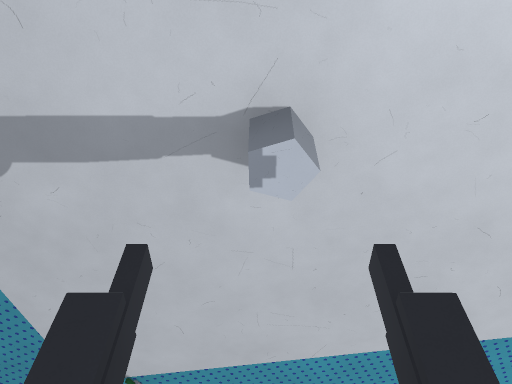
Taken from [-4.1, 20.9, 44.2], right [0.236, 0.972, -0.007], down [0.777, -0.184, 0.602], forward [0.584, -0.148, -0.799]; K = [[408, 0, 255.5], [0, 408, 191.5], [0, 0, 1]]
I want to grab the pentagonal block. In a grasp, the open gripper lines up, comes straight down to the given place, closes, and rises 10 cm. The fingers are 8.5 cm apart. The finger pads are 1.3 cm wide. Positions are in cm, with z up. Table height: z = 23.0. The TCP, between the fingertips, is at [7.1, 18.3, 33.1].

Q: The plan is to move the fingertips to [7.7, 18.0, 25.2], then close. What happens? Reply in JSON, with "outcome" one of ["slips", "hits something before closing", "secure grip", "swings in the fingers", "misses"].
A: {"outcome": "secure grip"}

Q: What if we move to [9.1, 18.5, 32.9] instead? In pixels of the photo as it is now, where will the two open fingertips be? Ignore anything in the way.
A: [175, 285] and [378, 285]

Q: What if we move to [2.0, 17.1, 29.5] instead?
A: [91, 103] and [310, 102]

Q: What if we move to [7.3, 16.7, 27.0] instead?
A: [148, 179] and [313, 178]

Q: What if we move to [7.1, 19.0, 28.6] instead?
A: [184, 184] and [365, 183]

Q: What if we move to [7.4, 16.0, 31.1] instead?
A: [113, 237] and [307, 237]

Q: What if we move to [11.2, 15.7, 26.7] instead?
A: [159, 232] and [306, 232]

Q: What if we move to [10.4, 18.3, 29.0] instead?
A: [192, 243] and [358, 243]
